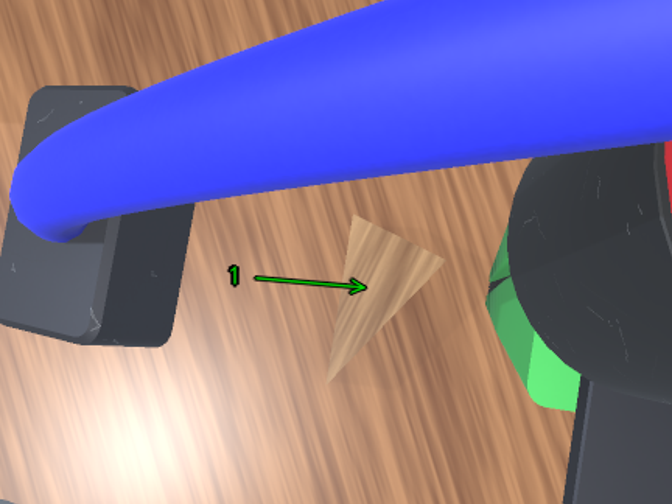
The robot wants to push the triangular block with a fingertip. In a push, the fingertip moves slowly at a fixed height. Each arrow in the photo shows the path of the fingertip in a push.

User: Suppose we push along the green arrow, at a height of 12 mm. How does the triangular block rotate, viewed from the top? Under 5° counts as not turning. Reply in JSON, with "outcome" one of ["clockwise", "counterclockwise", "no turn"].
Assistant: {"outcome": "no turn"}
